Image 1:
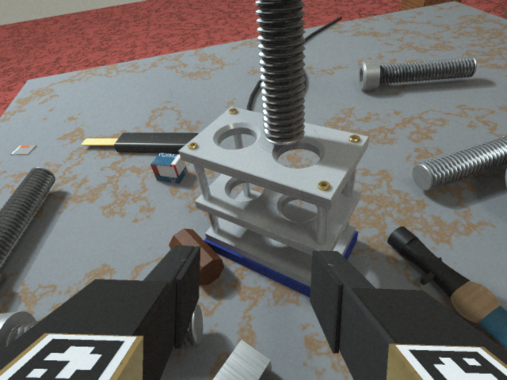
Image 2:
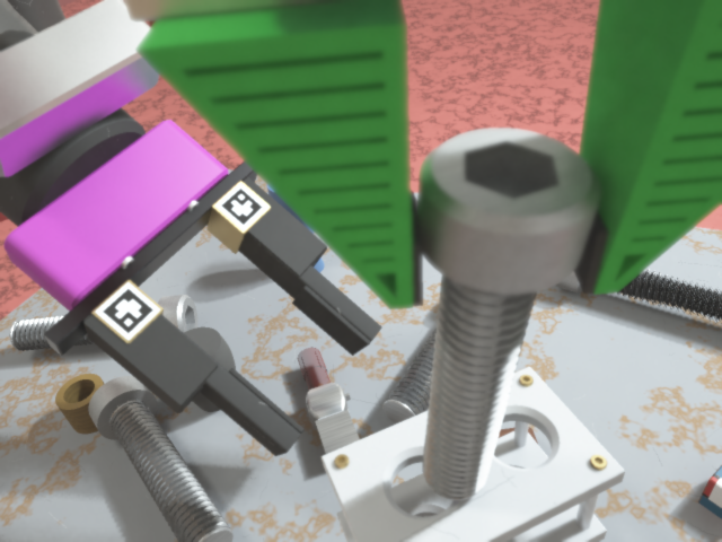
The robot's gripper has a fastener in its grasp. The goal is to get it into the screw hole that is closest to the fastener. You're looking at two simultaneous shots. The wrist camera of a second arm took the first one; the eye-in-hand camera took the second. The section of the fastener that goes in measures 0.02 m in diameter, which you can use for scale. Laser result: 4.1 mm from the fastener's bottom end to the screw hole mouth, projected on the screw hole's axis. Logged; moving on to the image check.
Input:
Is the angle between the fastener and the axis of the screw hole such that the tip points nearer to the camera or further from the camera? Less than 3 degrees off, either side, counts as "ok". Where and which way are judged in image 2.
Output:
Further
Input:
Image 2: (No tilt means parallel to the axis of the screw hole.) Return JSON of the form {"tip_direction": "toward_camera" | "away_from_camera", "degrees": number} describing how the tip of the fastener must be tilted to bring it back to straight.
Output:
{"tip_direction": "toward_camera", "degrees": 5}
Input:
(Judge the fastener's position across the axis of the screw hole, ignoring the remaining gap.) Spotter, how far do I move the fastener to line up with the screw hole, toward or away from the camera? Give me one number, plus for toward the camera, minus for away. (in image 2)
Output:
+1 mm
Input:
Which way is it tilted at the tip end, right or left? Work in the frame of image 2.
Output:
left
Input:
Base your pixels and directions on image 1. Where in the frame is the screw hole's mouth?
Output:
[298, 151]
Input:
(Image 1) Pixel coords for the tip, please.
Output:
[284, 136]
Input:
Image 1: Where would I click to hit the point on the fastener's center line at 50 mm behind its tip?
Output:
[280, 23]
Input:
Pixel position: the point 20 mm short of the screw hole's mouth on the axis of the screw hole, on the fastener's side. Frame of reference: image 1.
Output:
[297, 114]
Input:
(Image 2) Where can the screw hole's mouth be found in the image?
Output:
[422, 481]
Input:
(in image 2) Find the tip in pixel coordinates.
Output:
[453, 470]
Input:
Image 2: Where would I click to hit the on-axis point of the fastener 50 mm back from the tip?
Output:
[471, 373]
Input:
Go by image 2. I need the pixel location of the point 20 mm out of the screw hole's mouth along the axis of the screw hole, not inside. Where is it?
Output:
[419, 443]
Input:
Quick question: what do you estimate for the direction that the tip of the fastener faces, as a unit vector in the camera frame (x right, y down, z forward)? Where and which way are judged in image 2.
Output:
[0.02, 0.72, 0.69]
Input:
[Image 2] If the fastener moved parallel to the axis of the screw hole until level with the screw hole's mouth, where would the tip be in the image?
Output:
[454, 477]
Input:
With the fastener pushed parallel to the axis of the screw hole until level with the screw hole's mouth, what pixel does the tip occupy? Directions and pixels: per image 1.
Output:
[284, 143]
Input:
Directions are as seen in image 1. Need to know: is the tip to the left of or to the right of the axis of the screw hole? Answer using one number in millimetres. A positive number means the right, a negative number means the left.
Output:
-6
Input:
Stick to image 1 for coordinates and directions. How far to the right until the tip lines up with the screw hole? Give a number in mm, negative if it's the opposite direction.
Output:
6
